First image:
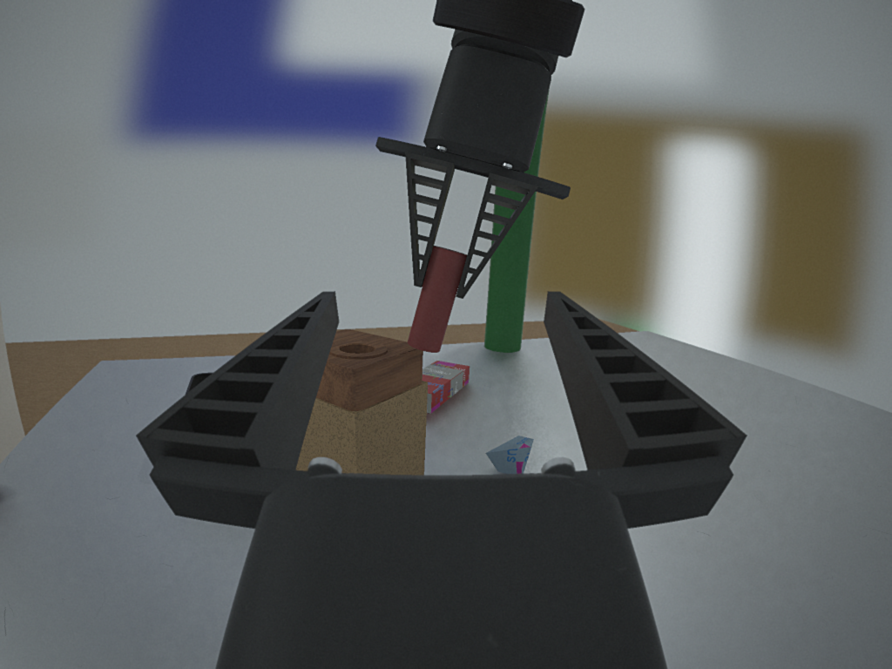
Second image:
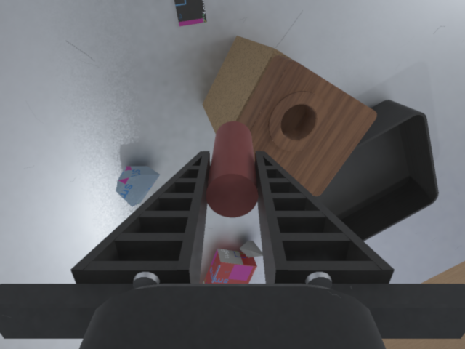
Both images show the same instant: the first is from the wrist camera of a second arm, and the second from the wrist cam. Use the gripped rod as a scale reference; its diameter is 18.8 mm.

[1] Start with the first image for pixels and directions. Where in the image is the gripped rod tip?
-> [423, 346]
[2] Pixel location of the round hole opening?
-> [357, 348]
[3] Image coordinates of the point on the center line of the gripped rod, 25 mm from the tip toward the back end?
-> [435, 303]
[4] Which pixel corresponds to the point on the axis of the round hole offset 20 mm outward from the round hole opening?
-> [357, 312]
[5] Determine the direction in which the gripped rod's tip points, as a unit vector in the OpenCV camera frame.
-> [-0.27, 0.94, 0.21]
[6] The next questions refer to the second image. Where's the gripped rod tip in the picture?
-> [233, 138]
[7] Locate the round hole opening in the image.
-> [298, 123]
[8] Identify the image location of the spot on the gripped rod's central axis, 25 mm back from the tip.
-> [232, 160]
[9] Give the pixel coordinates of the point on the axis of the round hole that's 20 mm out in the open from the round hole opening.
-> [315, 136]
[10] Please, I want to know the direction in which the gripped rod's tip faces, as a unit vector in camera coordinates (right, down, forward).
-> [0.01, -0.48, 0.88]
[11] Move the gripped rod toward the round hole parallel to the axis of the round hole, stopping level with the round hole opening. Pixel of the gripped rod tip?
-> [232, 137]
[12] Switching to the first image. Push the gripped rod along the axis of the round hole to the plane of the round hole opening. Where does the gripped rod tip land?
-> [423, 350]
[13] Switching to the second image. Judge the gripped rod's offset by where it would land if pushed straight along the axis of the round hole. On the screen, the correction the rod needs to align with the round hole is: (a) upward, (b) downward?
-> (a) upward
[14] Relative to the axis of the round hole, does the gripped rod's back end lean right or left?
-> left
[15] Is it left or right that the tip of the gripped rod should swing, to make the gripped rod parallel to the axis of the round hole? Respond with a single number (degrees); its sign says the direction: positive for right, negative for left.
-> -13
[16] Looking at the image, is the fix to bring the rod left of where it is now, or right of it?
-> The fix is to bring it right.
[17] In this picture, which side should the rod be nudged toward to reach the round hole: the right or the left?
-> It should be nudged toward the right.
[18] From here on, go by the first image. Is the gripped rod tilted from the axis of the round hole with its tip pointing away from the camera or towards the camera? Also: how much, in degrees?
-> 2 degrees away
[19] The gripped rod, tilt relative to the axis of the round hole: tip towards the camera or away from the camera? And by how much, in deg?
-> 2 degrees away
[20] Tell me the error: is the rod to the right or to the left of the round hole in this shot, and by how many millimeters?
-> To the right, 37 millimeters
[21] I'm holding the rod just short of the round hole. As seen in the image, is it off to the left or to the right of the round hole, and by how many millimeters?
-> To the right, 37 mm
